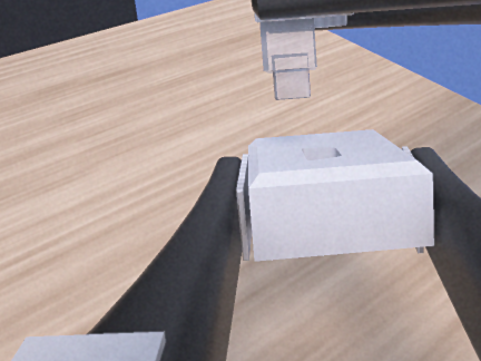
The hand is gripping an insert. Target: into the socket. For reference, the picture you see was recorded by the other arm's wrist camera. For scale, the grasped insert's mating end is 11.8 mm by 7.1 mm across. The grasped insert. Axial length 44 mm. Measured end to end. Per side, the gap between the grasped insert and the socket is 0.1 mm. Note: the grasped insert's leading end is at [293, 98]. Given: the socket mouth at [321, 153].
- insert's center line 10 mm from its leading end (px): [289, 48]
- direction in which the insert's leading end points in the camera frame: [0.08, 0.99, 0.07]
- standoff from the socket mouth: 11.8 mm
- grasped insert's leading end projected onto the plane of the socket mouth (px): [296, 155]
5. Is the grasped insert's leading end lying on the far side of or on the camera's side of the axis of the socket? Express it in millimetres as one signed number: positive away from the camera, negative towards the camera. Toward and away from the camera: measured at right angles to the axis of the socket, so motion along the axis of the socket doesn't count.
-0.6
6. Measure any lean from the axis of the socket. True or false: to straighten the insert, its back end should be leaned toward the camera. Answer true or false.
true
